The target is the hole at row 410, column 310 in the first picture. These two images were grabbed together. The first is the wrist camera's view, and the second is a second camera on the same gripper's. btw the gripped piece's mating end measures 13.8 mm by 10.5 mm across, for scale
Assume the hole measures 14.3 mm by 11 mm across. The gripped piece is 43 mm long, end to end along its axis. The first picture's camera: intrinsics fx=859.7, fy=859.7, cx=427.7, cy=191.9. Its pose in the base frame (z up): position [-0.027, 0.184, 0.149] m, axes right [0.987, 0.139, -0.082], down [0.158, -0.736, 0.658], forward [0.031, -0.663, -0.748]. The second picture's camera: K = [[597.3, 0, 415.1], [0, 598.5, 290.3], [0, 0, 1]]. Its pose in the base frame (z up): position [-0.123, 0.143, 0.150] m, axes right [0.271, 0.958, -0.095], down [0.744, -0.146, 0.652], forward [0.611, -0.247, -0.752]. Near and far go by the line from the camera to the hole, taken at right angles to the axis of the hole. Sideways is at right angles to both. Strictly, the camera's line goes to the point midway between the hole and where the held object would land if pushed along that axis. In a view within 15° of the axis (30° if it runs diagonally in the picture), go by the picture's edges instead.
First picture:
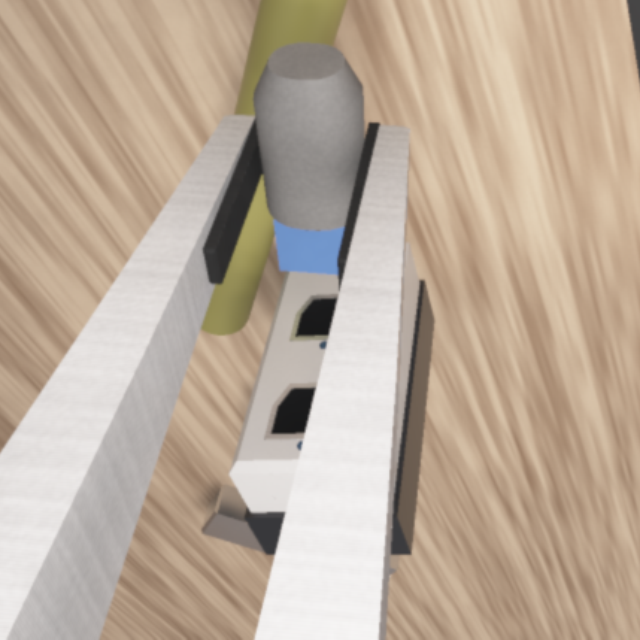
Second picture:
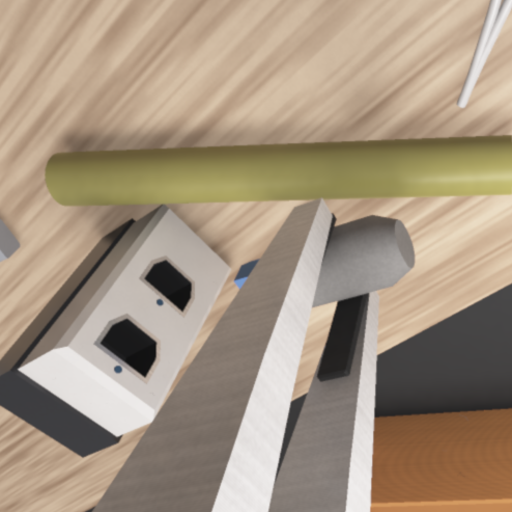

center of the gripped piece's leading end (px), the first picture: (321, 254)
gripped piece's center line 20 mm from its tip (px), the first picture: (315, 173)
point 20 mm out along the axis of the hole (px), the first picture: (283, 347)
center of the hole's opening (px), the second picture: (132, 345)
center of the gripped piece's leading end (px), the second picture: (253, 287)
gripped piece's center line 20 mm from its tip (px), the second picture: (321, 268)
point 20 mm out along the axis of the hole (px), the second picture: (184, 318)
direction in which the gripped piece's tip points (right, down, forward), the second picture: [-0.92, 0.24, 0.31]
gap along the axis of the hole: 30.4 mm
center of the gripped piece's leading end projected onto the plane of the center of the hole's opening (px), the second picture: (176, 327)
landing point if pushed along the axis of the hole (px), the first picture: (356, 355)
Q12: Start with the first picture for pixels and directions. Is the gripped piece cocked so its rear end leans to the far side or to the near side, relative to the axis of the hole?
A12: near side
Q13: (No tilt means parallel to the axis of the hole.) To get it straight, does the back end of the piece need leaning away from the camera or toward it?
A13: Away from the camera
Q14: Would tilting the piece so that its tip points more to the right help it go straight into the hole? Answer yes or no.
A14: yes
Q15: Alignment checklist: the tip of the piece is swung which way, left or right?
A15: left
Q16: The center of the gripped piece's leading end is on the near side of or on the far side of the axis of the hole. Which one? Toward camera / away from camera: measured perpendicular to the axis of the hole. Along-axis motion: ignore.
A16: far side
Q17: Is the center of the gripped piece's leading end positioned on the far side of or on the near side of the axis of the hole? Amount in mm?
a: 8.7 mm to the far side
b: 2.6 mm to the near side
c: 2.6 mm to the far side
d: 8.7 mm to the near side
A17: a
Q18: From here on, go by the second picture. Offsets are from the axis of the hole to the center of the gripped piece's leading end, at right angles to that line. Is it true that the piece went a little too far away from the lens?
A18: Yes
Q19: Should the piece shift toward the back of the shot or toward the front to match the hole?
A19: Toward the front
